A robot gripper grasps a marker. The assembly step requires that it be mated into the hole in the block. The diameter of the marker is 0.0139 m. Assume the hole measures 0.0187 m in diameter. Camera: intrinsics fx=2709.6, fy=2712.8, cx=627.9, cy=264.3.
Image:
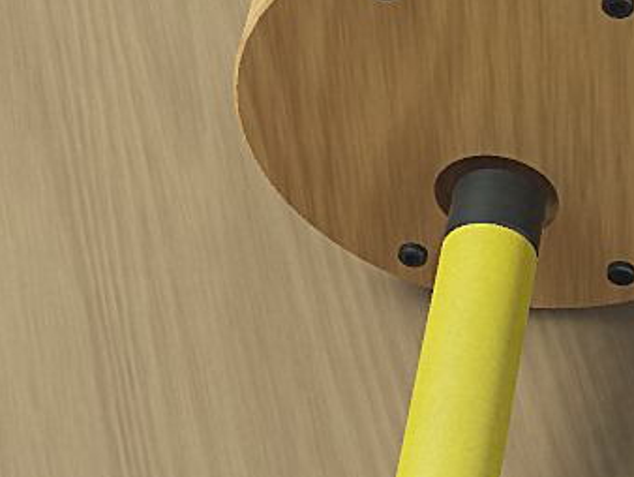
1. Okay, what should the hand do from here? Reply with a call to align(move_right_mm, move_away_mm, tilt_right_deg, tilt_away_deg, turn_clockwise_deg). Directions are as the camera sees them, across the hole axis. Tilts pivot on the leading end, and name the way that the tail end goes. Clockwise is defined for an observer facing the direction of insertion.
align(-0.5, 1.1, 0, 0, 0)
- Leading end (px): (500, 194)
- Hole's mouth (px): (496, 197)
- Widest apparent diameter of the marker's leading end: 80 px
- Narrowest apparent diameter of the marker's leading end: 51 px
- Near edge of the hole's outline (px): (504, 157)
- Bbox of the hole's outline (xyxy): [434, 155, 558, 238]
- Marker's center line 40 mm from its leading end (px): (460, 414)
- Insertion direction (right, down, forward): [0.12, -0.77, 0.63]
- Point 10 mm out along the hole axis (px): (486, 249)
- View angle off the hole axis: 50°
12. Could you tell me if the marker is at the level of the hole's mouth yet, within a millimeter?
Yes
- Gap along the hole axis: 0.2 mm
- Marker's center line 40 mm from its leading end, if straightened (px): (458, 412)
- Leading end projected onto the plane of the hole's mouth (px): (500, 193)
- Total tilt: 1°
